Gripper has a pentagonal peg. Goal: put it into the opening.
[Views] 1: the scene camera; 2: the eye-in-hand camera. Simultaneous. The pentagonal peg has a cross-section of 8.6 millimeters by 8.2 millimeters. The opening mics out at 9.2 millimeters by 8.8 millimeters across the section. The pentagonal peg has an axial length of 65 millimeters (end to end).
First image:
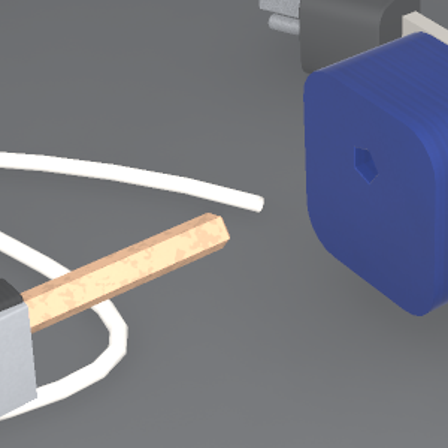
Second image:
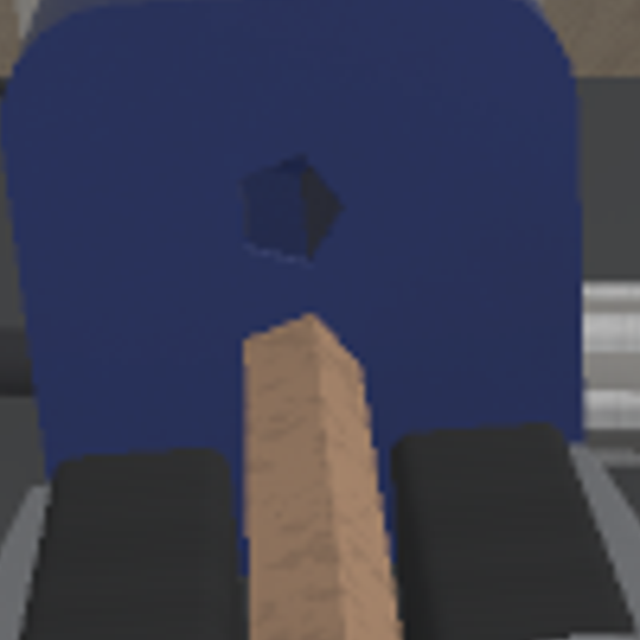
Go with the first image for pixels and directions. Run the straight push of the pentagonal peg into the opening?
Yes. It's lined up and straight, so guide it straight in.

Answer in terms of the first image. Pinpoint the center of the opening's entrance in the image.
(364, 164)

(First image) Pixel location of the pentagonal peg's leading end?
(220, 228)

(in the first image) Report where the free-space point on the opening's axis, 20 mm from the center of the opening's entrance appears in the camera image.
(295, 195)

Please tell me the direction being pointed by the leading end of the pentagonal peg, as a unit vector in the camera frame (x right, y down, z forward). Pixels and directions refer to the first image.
[0.73, -0.34, 0.59]

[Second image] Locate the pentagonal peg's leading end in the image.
(297, 369)

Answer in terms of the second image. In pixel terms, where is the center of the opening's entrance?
(287, 211)

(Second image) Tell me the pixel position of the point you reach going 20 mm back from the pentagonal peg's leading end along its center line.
(306, 472)

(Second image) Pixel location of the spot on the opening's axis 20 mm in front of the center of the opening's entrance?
(292, 280)

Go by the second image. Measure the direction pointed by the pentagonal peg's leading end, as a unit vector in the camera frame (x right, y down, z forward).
[-0.08, -0.48, 0.87]

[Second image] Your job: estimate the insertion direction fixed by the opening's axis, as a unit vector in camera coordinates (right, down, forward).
[-0.07, -0.48, 0.87]

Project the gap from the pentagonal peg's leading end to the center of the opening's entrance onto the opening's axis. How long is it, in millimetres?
41 mm

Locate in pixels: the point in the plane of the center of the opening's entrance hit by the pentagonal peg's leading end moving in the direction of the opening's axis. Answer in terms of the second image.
(286, 214)

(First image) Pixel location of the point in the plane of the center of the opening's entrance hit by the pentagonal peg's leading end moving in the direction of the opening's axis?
(364, 165)

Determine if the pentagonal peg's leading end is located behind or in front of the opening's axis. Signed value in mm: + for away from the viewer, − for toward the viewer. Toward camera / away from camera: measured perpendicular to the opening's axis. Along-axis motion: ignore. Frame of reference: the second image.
0
